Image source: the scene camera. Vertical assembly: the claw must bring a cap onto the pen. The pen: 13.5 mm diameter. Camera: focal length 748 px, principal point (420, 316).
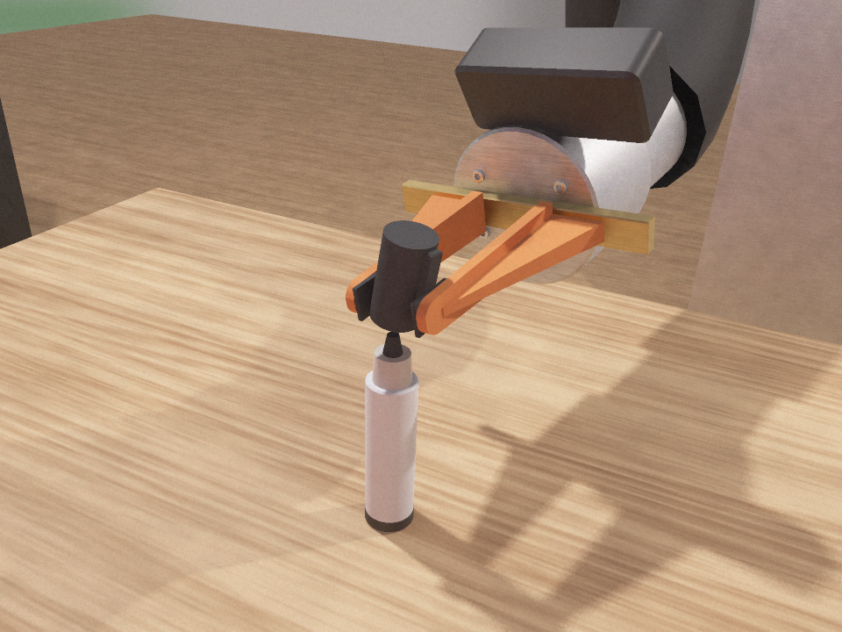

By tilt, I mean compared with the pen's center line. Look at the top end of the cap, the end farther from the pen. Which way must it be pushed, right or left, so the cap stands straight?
Left

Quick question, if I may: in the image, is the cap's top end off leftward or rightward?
It is off 8° rightward.

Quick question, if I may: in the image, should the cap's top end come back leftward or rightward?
It should come back 8° leftward.

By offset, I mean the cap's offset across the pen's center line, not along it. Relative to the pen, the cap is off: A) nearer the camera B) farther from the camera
A

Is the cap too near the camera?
Yes

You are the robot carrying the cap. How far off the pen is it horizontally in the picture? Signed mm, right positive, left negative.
+0.6 mm

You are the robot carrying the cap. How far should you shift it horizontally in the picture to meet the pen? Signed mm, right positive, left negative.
-0.6 mm

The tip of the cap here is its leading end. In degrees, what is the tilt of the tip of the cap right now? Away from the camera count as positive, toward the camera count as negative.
+7°
